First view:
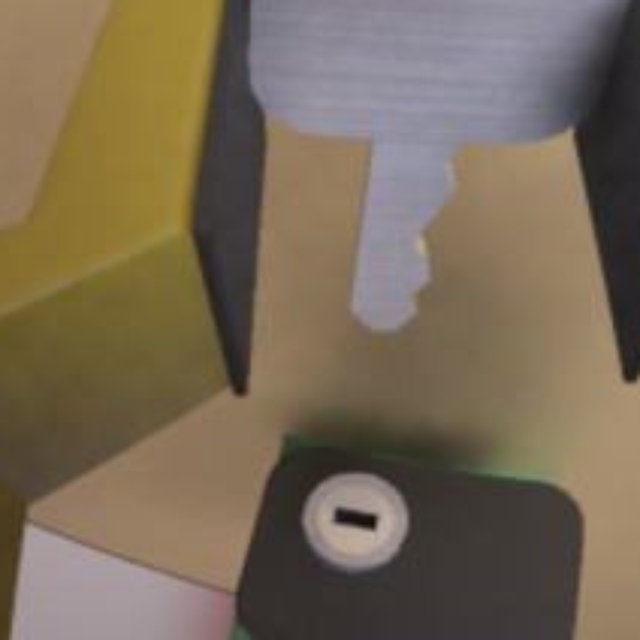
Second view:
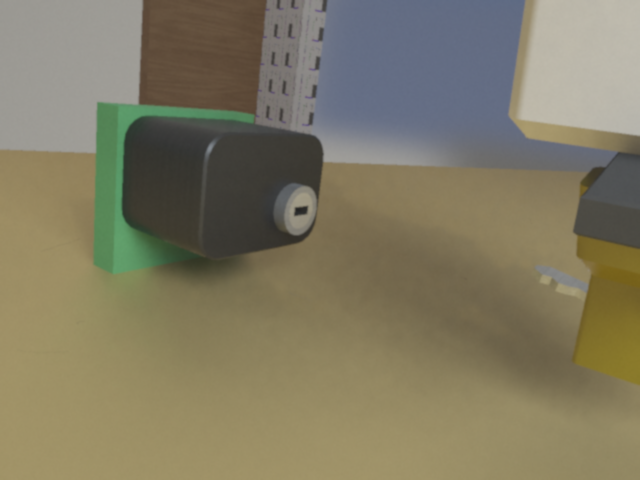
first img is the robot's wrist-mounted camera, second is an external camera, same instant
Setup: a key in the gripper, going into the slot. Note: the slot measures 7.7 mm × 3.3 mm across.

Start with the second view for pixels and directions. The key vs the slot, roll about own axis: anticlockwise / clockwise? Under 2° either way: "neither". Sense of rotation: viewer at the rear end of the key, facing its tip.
Anticlockwise

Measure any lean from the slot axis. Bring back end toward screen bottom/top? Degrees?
Toward screen top, 10°

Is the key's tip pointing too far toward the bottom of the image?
No
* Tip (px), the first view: (383, 320)
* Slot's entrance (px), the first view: (355, 519)
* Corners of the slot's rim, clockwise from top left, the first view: (335, 506), (379, 514), (376, 531), (331, 523)
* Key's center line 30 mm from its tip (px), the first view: (428, 71)
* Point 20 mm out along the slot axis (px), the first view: (364, 488)
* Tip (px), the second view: (534, 270)
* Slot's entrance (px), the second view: (301, 210)
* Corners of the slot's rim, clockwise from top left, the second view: (294, 207), (308, 205), (307, 214), (293, 216)
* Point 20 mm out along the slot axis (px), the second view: (347, 224)
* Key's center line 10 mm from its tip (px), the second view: (569, 286)
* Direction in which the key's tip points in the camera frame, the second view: [-0.76, -0.42, 0.50]
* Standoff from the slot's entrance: 81.3 mm
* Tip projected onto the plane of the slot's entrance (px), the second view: (305, 205)
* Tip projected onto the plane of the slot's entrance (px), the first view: (340, 524)

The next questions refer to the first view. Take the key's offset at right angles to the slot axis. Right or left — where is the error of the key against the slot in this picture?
Left

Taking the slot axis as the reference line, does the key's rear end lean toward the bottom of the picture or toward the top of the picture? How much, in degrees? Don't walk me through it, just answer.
Up, 10°

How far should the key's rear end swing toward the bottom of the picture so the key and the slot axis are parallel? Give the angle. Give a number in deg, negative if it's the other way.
+10
